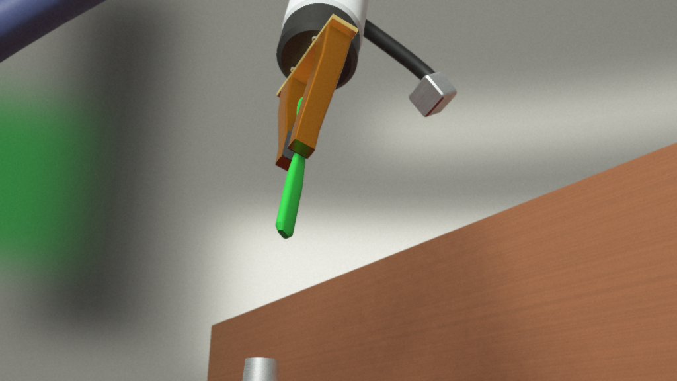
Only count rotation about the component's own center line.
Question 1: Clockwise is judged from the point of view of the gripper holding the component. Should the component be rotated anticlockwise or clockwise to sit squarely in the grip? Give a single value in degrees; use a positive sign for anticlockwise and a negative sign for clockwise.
-28
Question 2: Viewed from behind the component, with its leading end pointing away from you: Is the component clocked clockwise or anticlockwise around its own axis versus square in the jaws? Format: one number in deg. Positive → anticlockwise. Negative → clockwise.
28
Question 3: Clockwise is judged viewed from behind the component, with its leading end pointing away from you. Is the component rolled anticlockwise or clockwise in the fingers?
anticlockwise
